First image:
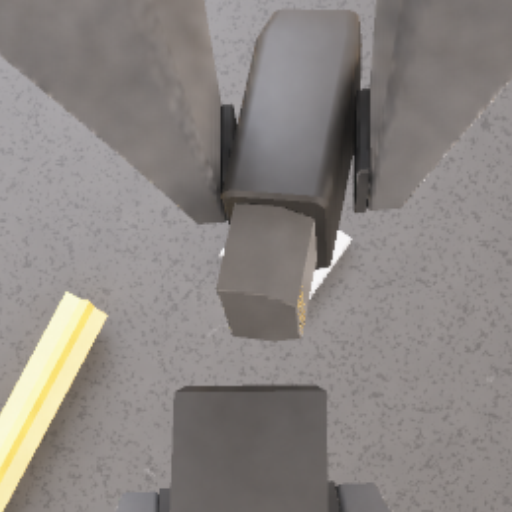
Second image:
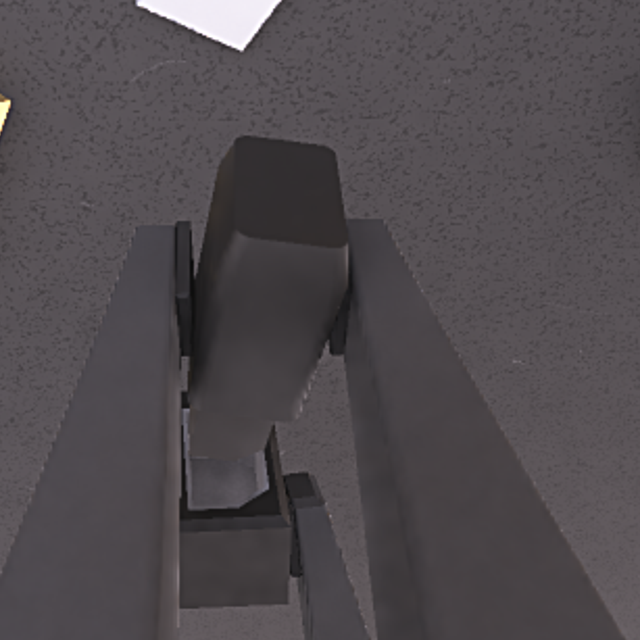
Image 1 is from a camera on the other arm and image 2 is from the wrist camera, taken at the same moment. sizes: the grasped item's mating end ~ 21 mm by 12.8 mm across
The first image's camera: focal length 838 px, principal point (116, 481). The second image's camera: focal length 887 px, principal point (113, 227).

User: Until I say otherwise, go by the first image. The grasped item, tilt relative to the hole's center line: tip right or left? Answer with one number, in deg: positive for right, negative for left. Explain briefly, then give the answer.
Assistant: Tip at (261, 319)
50 mm back along its center line: (316, 57)
If it were straight, that would be at (263, 67)
The difference has a component of 51.8 px right
At about 5.63 px/mm, that's 51.8 / 5.63 = 9.2 mm
Its tail end leans asin(9.2 / 50) = 11° that way, so its tip points left
Answer: -11
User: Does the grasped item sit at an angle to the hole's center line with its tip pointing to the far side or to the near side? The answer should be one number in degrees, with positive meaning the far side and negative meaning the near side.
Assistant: 3
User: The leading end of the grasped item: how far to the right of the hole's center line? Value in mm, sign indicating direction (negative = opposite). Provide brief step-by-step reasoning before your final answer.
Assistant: Tip at (261, 319), hole at (256, 412)
Gap along the axis ≈ 15.9 mm
Pushed straight in, it lands at (260, 408)
Its miss has a component of 3.2 px right
Scale that way ≈ 6.05 px/mm
Offset = 3.2 / 6.05 = 0.5 mm
Answer: 0.5
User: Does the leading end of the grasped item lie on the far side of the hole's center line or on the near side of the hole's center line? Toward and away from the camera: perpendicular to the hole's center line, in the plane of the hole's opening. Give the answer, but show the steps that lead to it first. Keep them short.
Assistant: The first image: tip at (261, 319), hole at (256, 412)
The second image: tip at (226, 409), hole at (224, 454)
Let g be the gap along the axis, d the offset away from the first image's camera, and s the offset to the right in the first image
s ≈ 0.5 mm
In the first image it looks 15.8 mm out along the axis: 0.95 g - 0.31 d = 15.8
In the second image it looks 7.6 mm out along the axis: 0.59 g + 0.8 d + 0.05 s = 7.6
Solving: g = 15.9 mm, d = -2.3 mm
Answer: Near side
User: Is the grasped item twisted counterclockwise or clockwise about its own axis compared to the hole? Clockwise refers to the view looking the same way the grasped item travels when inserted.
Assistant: Clockwise
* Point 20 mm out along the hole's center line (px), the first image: (258, 303)
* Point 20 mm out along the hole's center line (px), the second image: (221, 384)
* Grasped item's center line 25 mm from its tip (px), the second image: (253, 313)
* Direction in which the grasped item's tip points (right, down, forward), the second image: [-0.08, 0.74, 0.67]
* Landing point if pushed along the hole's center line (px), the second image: (228, 464)
